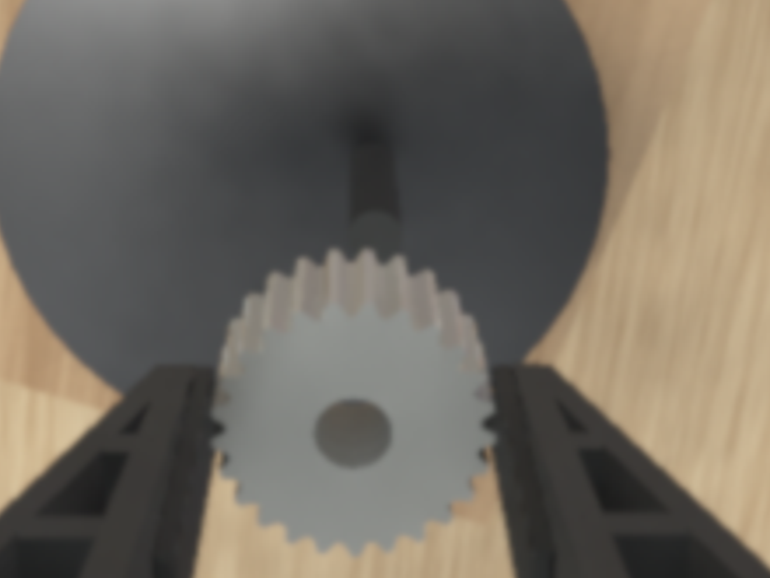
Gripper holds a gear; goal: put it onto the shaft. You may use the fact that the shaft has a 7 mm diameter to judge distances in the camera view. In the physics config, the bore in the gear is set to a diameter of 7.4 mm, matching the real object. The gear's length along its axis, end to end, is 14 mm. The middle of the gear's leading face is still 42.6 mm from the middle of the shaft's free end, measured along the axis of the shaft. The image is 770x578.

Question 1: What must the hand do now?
Shift the gear 3 mm right. Then slide it straight on.
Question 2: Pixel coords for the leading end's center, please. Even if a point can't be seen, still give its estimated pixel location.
(352,371)
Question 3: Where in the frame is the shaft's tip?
(375,236)
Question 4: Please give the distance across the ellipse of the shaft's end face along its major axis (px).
54
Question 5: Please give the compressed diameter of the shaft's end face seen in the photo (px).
51
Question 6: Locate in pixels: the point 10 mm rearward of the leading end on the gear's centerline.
(353,416)
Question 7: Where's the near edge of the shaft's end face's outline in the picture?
(375,211)
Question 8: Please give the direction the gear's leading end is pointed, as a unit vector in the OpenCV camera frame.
[-0.02, -0.37, 0.93]
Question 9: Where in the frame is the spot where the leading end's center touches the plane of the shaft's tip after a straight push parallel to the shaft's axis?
(352,234)
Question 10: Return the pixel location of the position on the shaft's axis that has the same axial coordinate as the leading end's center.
(381,375)
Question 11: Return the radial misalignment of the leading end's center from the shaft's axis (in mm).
3
